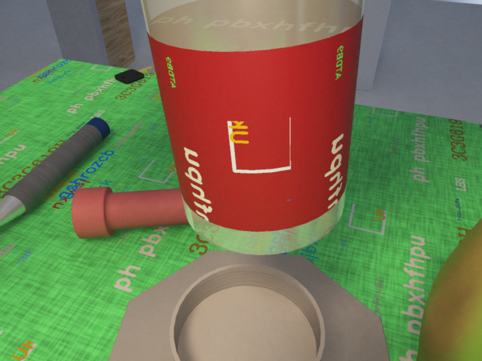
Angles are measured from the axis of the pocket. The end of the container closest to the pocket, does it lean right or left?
It leans right.

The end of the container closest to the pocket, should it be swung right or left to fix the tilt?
It should be swung left.

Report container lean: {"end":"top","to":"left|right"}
{"end":"top","to":"left"}

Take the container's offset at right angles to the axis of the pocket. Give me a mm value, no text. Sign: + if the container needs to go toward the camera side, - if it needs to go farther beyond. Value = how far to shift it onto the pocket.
17.4

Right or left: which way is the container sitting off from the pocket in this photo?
right

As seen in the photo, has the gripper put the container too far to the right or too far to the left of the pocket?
It has put it too far to the right.

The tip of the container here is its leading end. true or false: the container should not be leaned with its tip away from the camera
false
